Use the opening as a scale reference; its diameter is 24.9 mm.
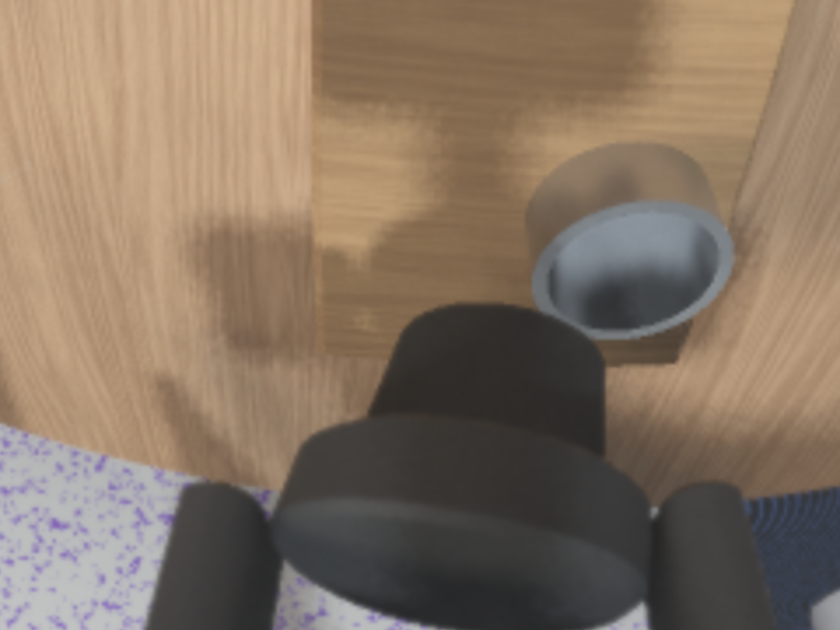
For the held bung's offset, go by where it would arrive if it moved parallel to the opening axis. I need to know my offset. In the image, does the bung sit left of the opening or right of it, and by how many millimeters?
Left of it, 17.8 mm
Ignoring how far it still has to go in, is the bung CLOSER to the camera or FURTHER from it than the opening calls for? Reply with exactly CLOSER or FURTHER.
CLOSER
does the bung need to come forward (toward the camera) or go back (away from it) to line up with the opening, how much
back, 15.4 mm
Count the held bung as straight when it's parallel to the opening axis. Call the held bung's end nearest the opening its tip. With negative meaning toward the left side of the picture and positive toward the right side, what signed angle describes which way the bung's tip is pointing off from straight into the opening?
+11°
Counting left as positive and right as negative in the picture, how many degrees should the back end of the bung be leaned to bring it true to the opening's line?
-11°
